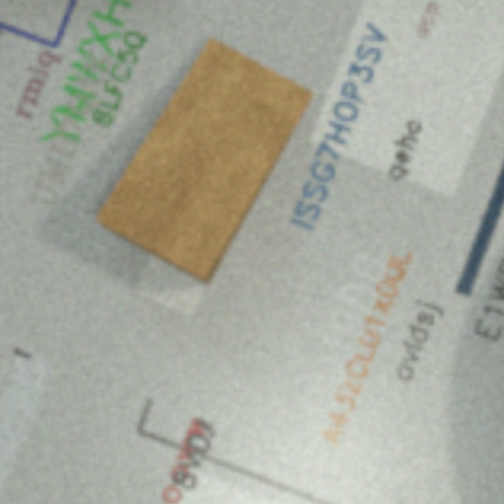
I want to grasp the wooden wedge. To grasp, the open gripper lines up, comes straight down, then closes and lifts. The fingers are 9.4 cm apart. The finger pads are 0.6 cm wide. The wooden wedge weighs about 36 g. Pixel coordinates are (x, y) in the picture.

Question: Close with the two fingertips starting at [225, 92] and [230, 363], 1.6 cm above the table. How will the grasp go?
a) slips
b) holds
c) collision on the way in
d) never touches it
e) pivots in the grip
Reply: a
